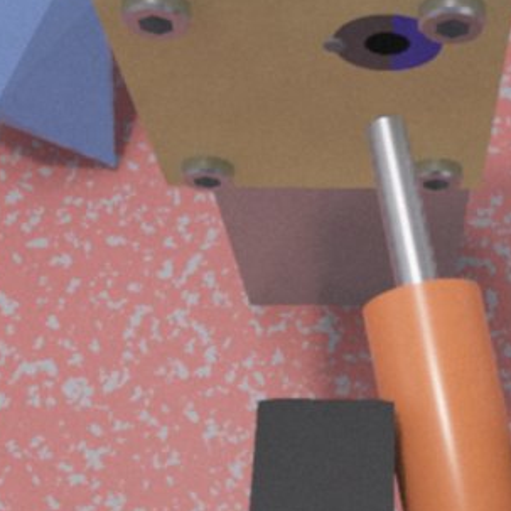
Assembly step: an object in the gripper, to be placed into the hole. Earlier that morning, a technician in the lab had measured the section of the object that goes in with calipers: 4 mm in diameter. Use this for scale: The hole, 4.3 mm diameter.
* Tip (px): x=383, y=121
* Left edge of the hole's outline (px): x=364, y=43
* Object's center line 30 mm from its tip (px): x=447, y=425
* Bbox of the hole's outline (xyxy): [364, 31, 410, 55]
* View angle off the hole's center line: 61 degrees
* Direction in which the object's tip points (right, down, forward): [-0.19, -0.97, 0.17]
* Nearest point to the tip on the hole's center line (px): x=386, y=103
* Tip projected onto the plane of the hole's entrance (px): x=384, y=63
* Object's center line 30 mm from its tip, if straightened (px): x=381, y=431
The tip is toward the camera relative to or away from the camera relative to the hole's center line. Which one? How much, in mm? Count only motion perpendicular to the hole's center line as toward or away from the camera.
Away, 3.7 mm
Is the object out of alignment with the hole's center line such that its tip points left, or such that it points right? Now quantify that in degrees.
Left, 11 degrees
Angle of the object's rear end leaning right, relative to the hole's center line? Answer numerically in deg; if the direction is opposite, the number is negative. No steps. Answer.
+11
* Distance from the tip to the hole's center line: 3.7 mm
